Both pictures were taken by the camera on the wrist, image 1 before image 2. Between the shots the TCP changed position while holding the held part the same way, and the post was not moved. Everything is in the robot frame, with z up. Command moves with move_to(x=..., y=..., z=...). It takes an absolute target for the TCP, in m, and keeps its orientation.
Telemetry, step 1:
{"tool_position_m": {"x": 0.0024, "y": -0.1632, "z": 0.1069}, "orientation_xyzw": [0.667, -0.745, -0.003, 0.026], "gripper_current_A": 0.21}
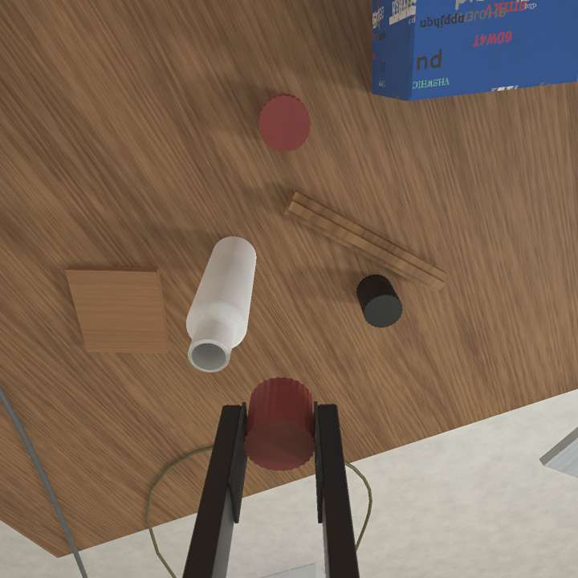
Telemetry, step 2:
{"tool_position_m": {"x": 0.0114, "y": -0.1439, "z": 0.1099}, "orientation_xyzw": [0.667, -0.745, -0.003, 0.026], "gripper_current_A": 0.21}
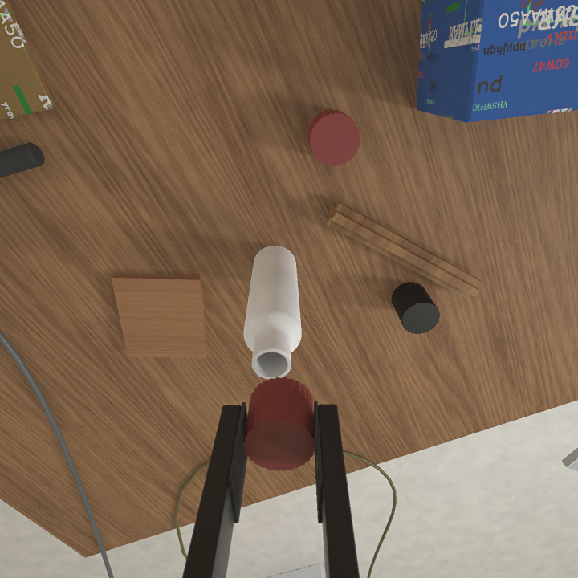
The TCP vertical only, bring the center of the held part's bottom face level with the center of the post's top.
move_to(x=0.0114, y=-0.1439, z=0.0982)
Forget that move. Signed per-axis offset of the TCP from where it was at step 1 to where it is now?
{"x": 0.0090, "y": 0.0193, "z": 0.0030}
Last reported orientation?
[0.667, -0.745, -0.003, 0.026]
